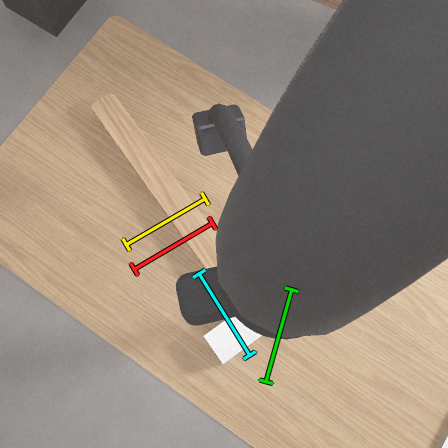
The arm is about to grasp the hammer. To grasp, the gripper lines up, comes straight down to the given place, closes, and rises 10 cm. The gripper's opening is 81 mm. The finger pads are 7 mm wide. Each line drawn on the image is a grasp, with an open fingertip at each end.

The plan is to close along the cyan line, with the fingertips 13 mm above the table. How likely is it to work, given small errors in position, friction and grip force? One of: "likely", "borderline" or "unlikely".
likely
